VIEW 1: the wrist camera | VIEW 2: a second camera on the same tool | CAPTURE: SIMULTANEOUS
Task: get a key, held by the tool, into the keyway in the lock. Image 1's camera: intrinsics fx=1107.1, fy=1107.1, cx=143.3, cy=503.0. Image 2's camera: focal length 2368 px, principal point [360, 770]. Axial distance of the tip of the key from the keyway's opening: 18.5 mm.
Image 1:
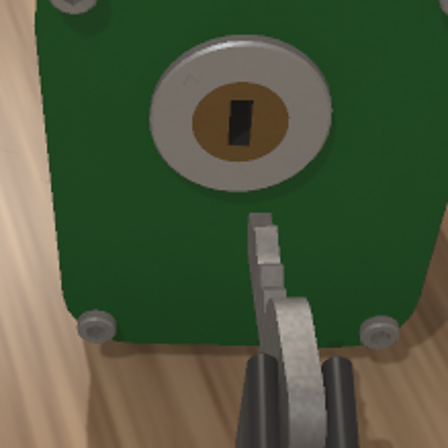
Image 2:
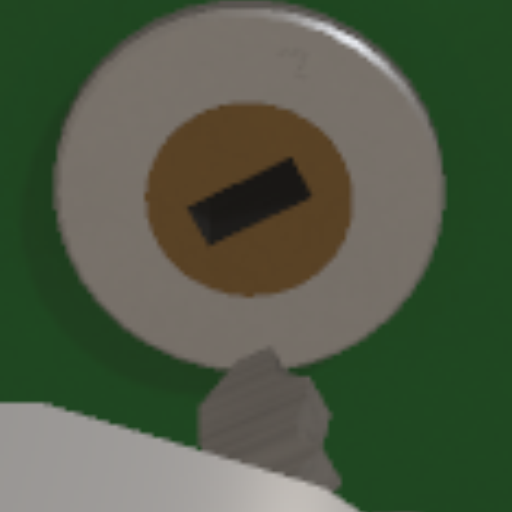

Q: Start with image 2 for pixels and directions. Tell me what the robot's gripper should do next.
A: Swing the key's back end 2° left and 4° towards the camera, pivoting on its tip. Move the key 1.1 mm left and 1.9 mm towards the camera. Then guide it straight in.
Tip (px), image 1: [259, 219]
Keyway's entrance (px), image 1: [240, 123]
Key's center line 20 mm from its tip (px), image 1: [276, 339]
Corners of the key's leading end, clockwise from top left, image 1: [249, 213], [270, 212], [268, 225], [247, 225]
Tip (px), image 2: [265, 371]
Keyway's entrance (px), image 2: [249, 201]
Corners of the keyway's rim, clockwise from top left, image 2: [185, 207], [291, 156], [313, 196], [208, 246]
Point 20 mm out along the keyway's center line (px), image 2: [246, 353]
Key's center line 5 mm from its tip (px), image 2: [268, 420]
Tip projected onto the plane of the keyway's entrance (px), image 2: [265, 230]
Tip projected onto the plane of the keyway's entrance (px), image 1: [256, 123]
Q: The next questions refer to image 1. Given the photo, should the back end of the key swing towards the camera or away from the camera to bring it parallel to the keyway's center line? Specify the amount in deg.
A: 1° towards
